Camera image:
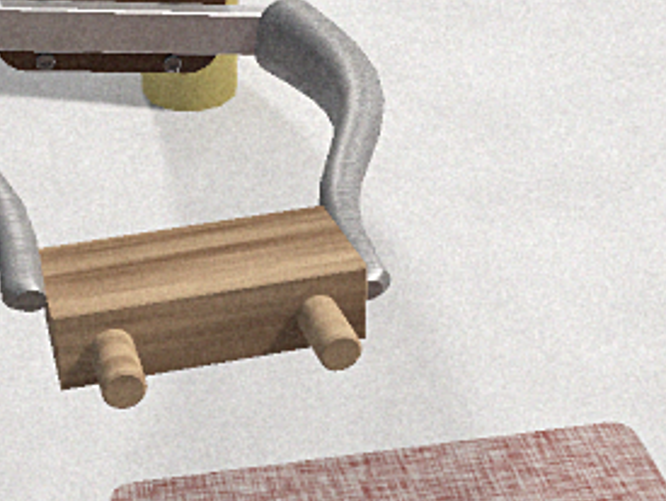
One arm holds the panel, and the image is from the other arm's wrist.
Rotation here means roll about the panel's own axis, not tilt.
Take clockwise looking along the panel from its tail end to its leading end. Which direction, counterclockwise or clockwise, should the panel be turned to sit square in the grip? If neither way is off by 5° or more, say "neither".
Counterclockwise
